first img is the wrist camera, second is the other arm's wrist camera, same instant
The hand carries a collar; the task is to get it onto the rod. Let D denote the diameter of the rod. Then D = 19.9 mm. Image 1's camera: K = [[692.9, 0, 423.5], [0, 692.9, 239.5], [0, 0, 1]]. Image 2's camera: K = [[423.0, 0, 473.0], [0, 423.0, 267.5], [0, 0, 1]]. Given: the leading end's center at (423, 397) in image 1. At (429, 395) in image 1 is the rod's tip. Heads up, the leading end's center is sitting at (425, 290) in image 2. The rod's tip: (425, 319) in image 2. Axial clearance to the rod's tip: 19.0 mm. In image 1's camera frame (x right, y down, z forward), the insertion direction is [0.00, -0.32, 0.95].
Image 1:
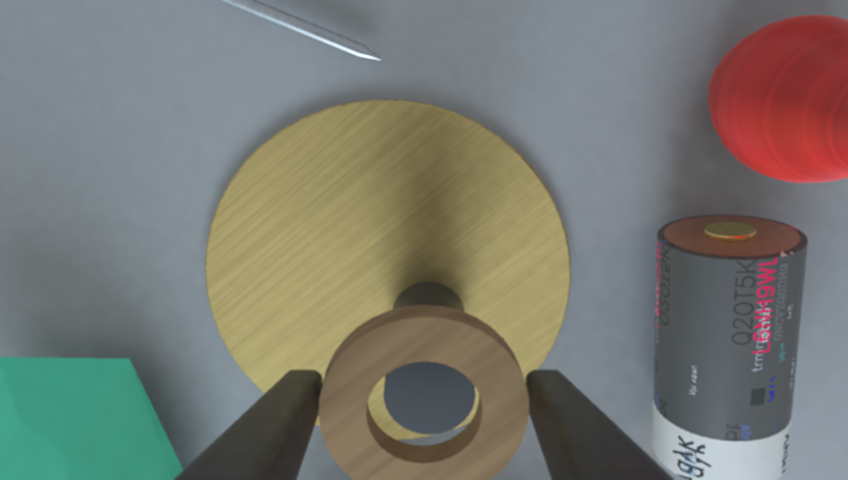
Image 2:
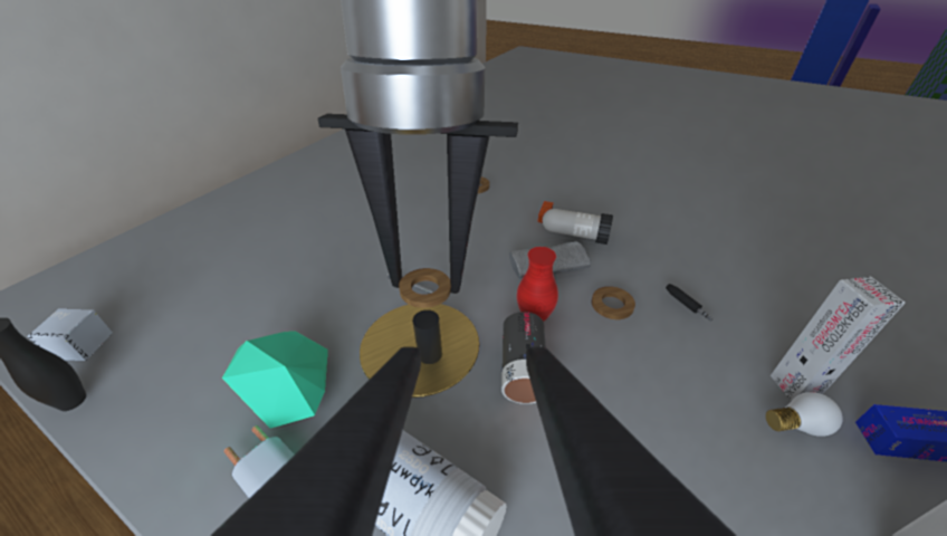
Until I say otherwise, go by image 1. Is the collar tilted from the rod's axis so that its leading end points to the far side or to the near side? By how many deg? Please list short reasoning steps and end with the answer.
Leading end at (423, 397)
10 mm back along its center line: (425, 427)
If it were straight, that would be at (423, 428)
The difference has a component of 0.7 px to the near side
At about 5.03 px/mm, that's 0.7 / 5.03 = 0.1 mm
Its rear end leans asin(0.1 / 10) = 1° that way, so its leading end points to the far side
So: far side, 1°
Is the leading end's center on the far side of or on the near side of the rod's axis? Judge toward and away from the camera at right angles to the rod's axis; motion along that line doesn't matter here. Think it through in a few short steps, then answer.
Image 1: leading end at (423, 397), rod at (429, 395)
Image 2: leading end at (425, 290), rod at (425, 319)
Let g be the gap along the axis, d the offset away from image 1's camera, and s the offset to the right in image 1
s ≈ -1.2 mm
In image 1 it looks 0.4 mm out along the axis: 0.52 g + 0.85 d + 0.01 s = 0.4
In image 2 it looks 21.0 mm out along the axis: 0.69 g - 0.69 d - 0.23 s = 21.0
Solving: g = 18.9 mm, d = -11.1 mm
So: near side
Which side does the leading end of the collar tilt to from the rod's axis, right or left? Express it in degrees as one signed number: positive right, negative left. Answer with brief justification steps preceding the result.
Leading end at (423, 397)
10 mm back along its center line: (425, 427)
If it were straight, that would be at (423, 428)
The difference has a component of 1.9 px right
At about 5.85 px/mm, that's 1.9 / 5.85 = 0.3 mm
Its rear end leans asin(0.3 / 10) = 2° that way, so its leading end points left
So: -2
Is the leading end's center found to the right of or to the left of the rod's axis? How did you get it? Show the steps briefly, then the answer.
Leading end at (423, 397), rod at (429, 395)
Gap along the axis ≈ 19.0 mm
Pushed straight on, it lands at (423, 349)
Its miss has a component of 5.6 px left
Scale that way ≈ 4.69 px/mm
Offset = 5.6 / 4.69 = 1.2 mm
So: left
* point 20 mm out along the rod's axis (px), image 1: (430, 451)
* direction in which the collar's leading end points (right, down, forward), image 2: [-0.02, 0.77, 0.64]
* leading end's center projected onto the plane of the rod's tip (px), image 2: (427, 308)
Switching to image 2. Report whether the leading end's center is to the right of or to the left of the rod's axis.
right
